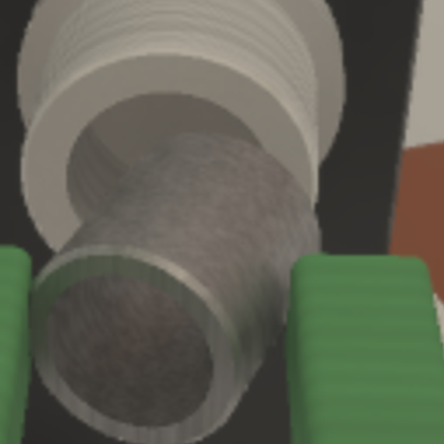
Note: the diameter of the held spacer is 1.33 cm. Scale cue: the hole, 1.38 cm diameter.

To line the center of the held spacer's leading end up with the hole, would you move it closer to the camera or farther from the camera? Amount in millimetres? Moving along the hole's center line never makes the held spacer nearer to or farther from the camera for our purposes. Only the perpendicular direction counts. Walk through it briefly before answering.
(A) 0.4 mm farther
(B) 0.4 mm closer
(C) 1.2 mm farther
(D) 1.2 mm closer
Leading end at [218, 228], hole at [168, 184]
Gap along the axis ≈ 6.8 mm
Pushed straight in, it lands at [222, 173]
Its miss has a component of 15.6 px closer to the camera
Scale that way ≈ 12.97 px/mm
Offset = 15.6 / 12.97 = 1.2 mm
So: C
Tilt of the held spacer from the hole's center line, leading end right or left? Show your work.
Leading end at [218, 228]
10 mm back along its center line: [160, 308]
If it were straight, that would be at [211, 320]
The difference has a component of 52.1 px left
At about 17.23 px/mm, that's 52.1 / 17.23 = 3.0 mm
Its back end leans asin(3.0 / 10) = 17° that way, so its leading end points right
So: right
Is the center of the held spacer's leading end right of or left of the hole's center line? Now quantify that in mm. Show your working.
Leading end at [218, 228], hole at [168, 184]
Gap along the axis ≈ 6.8 mm
Pushed straight in, it lands at [222, 173]
Its miss has a component of 52.4 px right
Scale that way ≈ 15.04 px/mm
Offset = 52.4 / 15.04 = 3.5 mm
So: 3.5 mm right
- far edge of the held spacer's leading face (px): [208, 315]
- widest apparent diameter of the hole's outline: 206 px
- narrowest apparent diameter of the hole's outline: 176 px
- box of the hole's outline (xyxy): [67, 92, 271, 269]
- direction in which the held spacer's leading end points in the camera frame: [0.36, -0.50, 0.79]
